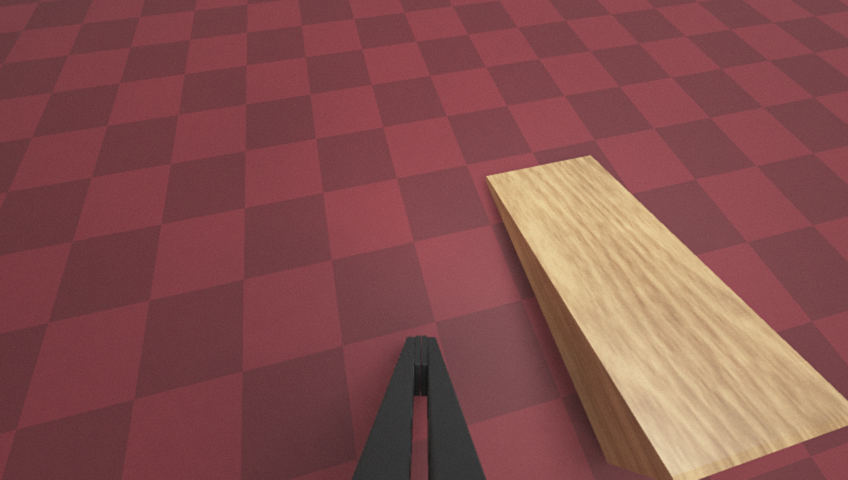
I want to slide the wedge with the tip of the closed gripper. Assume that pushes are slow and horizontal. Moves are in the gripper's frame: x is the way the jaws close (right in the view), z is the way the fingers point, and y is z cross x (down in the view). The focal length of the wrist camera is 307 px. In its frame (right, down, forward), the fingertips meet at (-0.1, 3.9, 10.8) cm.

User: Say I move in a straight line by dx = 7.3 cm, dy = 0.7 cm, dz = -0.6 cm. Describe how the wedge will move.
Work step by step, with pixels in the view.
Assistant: The push goes from (421, 349) to (637, 381).
In the view, it goes mostly right.
The center of mass is at (631, 306). Projected to the push's height, it's at (623, 310).
The push's line passes below the center of mass.
Pushing right, below the center of mass, turns it counterclockwise.
Answer: It slides, and turns counterclockwise by about 20° (seen from above).

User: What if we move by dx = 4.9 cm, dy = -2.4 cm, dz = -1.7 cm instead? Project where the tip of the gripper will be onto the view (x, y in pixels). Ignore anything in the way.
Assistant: (597, 315)

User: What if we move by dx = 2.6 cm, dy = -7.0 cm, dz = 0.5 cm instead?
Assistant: (507, 142)
